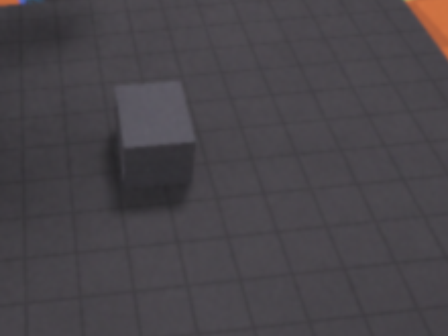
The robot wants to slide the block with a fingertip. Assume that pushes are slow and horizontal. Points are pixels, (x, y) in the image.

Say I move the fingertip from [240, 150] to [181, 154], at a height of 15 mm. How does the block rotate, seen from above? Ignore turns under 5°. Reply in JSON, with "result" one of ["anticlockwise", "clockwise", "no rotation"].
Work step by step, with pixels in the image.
In the image, it goes mostly left.
The center of mass is at [152, 133].
The push's line passes below the center of mass.
Pushing left, below the center of mass, turns it clockwise.
Answer: {"result": "clockwise"}
